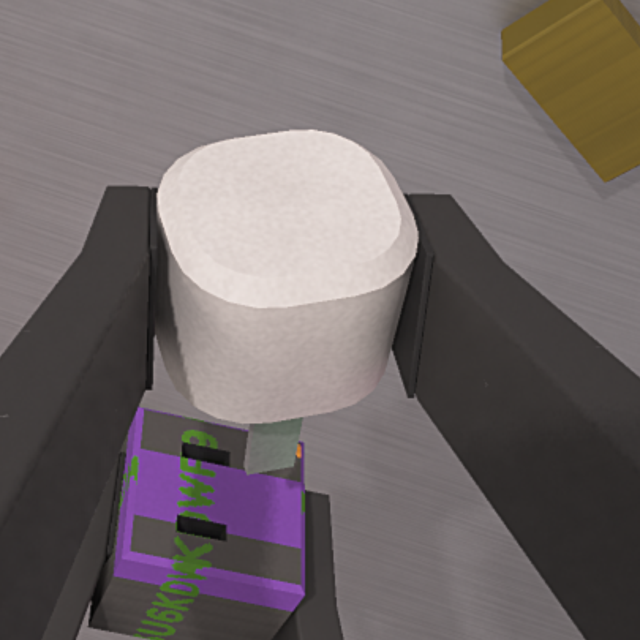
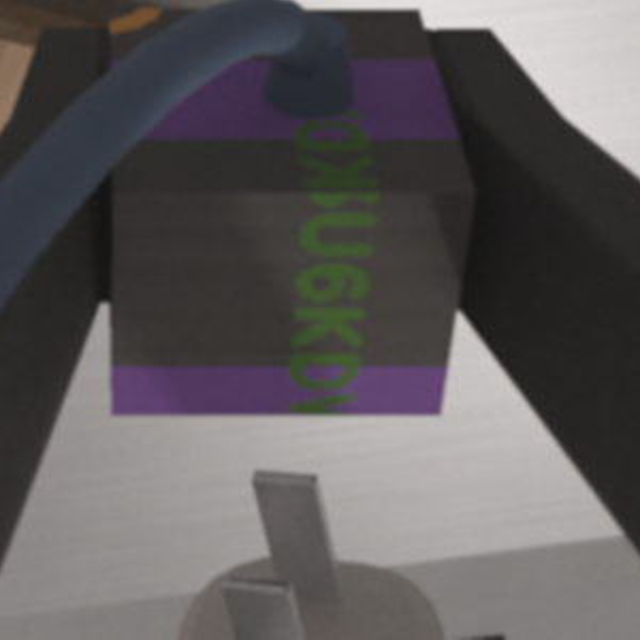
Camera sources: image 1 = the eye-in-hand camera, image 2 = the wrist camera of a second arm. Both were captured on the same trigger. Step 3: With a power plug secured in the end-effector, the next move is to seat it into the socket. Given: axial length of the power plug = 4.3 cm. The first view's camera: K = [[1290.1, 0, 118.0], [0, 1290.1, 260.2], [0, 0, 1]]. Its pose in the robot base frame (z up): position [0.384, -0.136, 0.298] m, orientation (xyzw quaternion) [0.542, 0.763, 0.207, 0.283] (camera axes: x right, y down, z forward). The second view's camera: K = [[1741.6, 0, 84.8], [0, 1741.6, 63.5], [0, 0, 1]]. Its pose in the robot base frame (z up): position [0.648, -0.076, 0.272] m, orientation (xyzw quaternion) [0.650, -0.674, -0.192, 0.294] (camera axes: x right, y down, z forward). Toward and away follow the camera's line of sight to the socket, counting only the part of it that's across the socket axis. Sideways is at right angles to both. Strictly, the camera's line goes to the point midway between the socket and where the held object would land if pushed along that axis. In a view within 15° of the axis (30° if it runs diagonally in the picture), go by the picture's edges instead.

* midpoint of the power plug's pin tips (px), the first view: [254, 427]
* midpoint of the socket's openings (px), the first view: [203, 490]
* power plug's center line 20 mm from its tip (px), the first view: [268, 333]
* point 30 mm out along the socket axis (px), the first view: [266, 376]
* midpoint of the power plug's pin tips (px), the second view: [269, 526]
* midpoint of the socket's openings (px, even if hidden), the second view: [289, 316]
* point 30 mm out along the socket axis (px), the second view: [269, 546]
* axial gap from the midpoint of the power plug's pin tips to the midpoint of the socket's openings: 23.1 mm
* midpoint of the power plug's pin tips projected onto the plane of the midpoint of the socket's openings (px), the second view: [285, 343]
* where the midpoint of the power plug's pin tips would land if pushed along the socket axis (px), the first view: [207, 512]
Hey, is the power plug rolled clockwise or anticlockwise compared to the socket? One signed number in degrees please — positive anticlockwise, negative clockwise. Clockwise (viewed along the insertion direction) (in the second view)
17
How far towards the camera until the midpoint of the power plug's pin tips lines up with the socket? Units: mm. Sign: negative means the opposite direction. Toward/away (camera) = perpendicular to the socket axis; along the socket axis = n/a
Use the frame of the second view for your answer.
-3.6
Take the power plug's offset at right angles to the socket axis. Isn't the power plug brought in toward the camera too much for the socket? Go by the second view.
Yes
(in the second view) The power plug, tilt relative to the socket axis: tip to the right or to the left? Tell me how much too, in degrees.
13 degrees left
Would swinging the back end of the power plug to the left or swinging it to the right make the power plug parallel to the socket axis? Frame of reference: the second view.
left
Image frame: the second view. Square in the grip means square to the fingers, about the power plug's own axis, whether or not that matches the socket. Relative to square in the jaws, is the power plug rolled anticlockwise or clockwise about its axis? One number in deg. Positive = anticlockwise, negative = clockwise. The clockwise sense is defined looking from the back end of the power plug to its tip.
14
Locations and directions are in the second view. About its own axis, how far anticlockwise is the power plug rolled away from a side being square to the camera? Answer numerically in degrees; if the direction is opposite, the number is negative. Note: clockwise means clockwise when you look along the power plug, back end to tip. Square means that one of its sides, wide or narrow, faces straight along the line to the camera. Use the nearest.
23
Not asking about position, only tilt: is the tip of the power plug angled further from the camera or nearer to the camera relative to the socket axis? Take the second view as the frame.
nearer
